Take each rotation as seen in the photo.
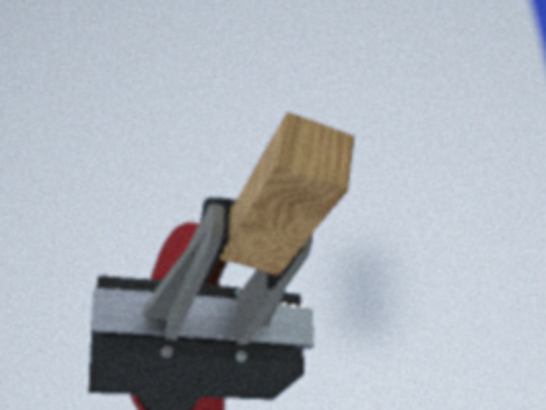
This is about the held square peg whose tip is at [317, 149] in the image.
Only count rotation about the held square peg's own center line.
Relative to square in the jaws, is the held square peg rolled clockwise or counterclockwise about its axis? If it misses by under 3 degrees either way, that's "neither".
Clockwise
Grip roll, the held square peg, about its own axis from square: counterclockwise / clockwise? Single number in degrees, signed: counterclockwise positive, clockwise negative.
-9.6
